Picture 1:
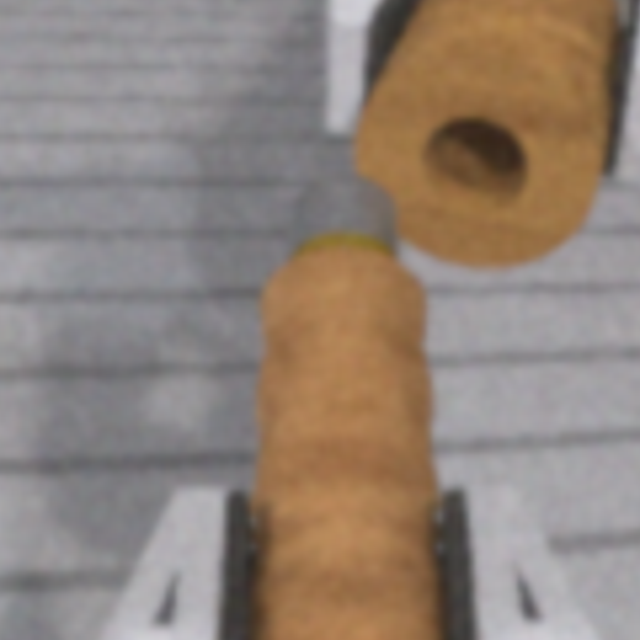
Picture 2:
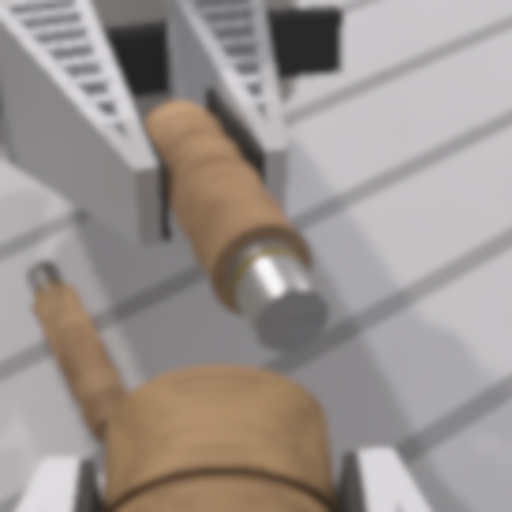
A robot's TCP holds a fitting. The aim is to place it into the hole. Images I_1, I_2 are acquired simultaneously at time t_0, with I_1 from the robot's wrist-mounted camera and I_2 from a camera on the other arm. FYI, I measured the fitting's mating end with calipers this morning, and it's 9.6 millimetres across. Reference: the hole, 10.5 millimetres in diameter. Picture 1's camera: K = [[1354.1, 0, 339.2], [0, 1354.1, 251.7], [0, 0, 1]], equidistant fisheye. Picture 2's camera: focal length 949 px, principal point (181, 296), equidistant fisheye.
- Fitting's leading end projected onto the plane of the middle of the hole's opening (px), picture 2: (304, 423)
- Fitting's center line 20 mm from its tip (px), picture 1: (344, 388)
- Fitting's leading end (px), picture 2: (293, 321)
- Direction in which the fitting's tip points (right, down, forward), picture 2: [0.25, 0.54, -0.81]
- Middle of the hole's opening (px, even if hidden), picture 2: (218, 436)
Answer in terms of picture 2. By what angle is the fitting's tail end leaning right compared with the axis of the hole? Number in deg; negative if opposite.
-16
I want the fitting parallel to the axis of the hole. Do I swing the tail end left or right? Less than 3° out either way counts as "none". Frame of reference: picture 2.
Right
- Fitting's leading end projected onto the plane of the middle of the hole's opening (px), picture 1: (382, 132)
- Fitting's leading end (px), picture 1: (342, 213)
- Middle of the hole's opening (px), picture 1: (475, 164)
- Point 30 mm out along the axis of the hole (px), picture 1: (409, 349)
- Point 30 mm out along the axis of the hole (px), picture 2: (212, 252)
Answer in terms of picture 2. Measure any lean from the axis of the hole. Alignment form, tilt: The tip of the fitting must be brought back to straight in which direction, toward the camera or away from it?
The tip must be brought back 9° away from the camera.
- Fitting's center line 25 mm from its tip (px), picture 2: (231, 221)
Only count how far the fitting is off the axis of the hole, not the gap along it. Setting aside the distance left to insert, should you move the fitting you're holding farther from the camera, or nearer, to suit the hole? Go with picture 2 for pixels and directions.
Farther
